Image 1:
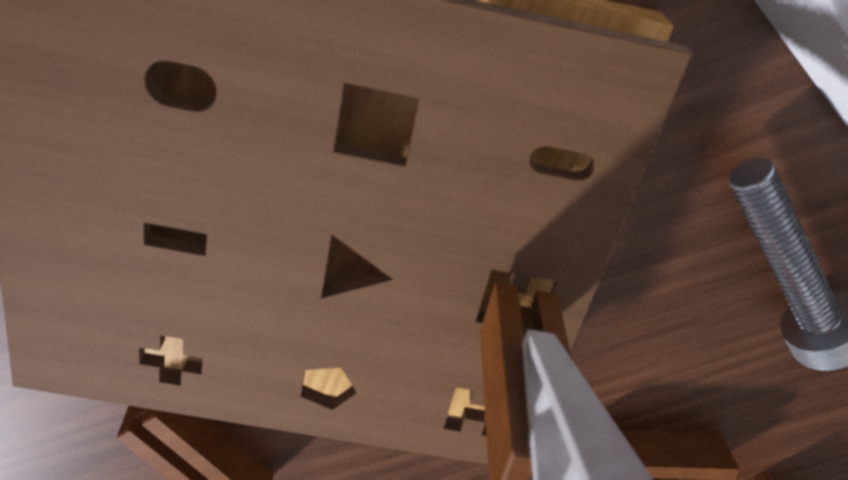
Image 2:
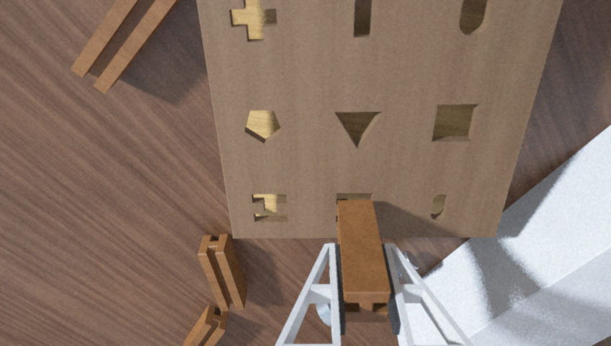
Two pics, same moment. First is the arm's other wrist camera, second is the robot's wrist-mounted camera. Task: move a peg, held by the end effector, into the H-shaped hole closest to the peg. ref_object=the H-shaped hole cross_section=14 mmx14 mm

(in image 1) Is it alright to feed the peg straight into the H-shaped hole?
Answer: Yes. It's lined up and straight, so push it straight in.
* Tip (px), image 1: (517, 311)
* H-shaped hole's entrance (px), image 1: (515, 302)
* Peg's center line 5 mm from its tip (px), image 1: (520, 326)
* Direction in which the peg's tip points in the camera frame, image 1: [0.02, -0.53, 0.85]
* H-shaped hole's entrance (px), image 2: (354, 207)
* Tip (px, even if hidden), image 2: (354, 213)
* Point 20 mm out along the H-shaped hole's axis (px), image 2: (358, 242)
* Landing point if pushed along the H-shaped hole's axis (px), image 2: (353, 208)
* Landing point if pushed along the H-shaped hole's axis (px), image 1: (516, 303)
